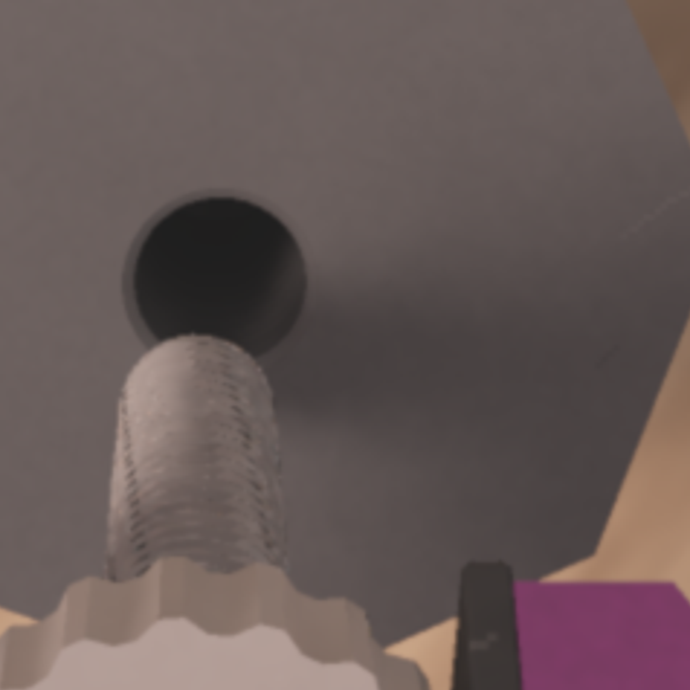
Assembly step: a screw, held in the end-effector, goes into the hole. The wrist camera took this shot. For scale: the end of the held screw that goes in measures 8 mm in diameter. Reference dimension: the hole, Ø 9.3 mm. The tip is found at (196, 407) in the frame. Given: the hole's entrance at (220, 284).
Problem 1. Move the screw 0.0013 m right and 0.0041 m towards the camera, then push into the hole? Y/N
Yes. It's already straight, so go ahead.
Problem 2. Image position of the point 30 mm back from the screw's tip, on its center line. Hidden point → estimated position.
(196, 621)
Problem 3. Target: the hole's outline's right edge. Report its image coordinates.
(307, 283)
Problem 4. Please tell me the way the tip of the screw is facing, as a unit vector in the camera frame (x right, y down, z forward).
[-0.01, -0.12, 0.99]
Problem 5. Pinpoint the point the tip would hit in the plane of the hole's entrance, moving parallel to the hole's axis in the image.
(196, 360)
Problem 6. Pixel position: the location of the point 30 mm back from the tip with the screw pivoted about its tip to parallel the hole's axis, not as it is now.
(196, 621)
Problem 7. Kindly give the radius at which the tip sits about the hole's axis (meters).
0.0043 m
